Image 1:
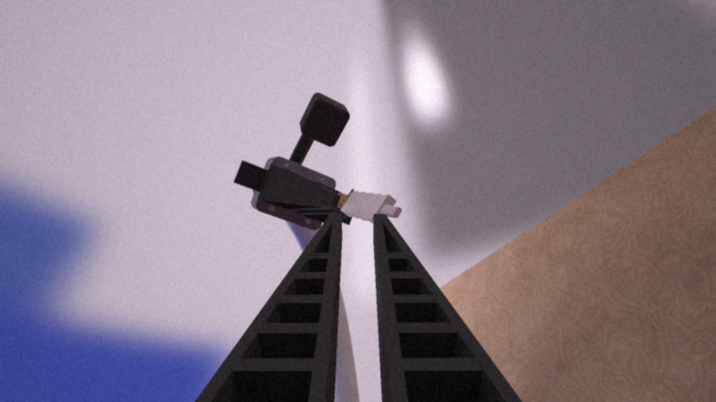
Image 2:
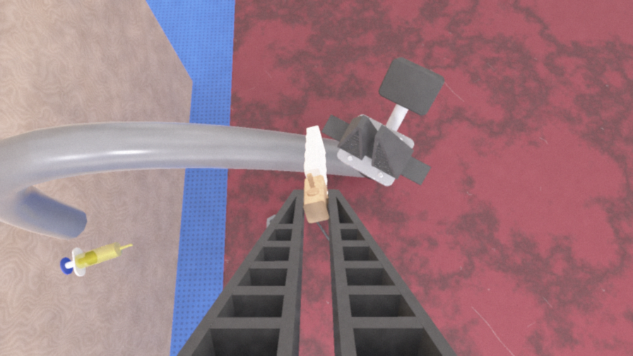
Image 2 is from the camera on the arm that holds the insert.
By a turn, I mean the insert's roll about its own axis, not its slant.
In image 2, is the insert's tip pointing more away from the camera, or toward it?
away
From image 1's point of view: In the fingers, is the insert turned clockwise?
yes
